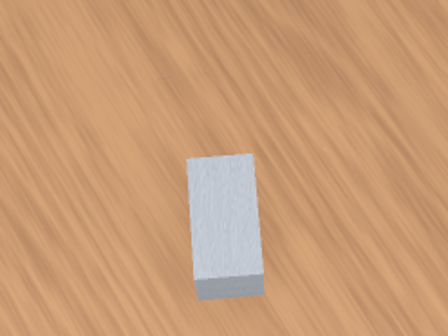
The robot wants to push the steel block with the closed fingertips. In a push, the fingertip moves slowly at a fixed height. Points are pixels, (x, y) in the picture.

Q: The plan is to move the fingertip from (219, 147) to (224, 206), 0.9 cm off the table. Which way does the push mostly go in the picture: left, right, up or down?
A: down

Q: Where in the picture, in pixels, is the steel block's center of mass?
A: (225, 227)

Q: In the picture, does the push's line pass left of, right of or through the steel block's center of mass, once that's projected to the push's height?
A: Through it

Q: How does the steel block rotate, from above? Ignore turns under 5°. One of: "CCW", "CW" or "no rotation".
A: no rotation
